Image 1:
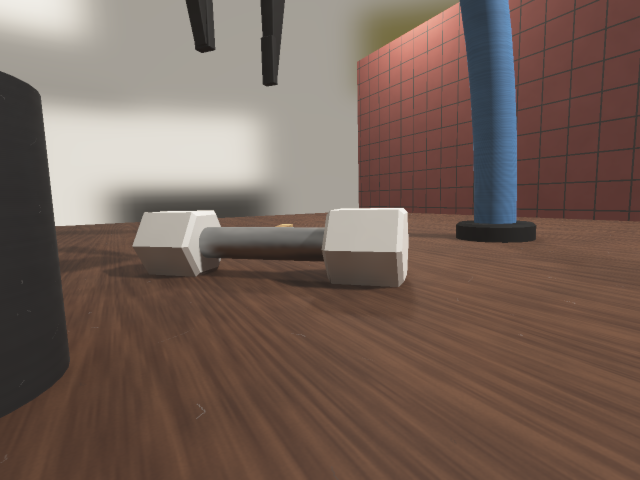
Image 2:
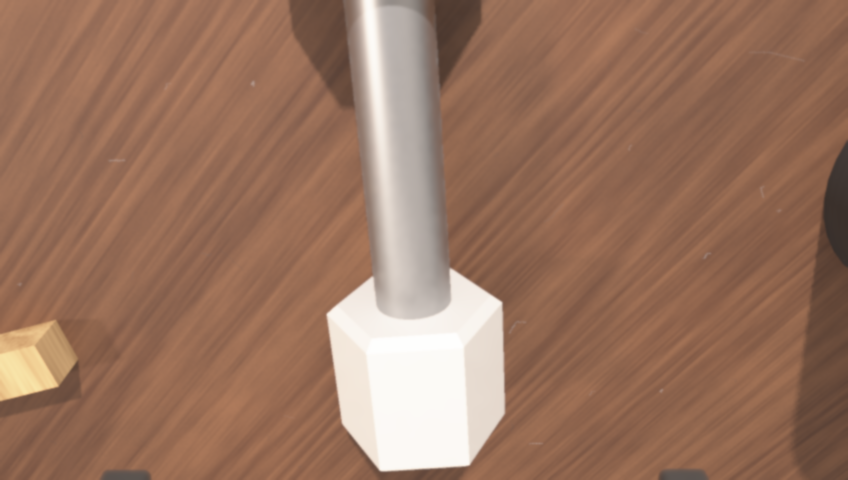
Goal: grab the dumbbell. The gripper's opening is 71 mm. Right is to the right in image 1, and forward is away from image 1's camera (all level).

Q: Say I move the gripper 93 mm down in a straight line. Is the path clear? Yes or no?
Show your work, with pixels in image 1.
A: Path of the gripper's tip: (242, 69) to (248, 202)
Height above the table: 147 mm to 54 mm
Nothing is in the way.
Answer: Yes
